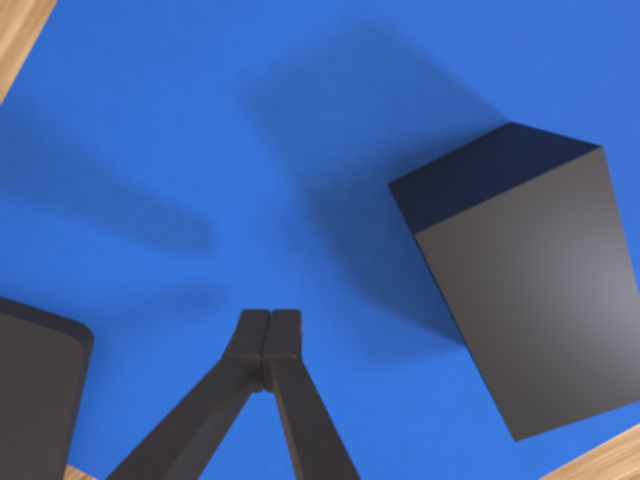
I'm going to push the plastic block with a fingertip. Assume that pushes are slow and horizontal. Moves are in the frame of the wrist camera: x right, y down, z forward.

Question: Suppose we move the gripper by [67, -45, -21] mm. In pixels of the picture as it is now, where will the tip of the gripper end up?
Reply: [502, 184]

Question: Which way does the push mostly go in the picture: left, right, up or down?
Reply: right

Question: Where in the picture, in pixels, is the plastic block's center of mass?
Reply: [512, 279]

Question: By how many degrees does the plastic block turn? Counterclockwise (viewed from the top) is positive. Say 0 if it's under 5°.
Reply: -38

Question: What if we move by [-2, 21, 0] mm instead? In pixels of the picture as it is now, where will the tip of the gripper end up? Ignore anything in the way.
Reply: [265, 389]

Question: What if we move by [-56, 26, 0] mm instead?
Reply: [105, 403]

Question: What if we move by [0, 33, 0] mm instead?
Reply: [272, 424]
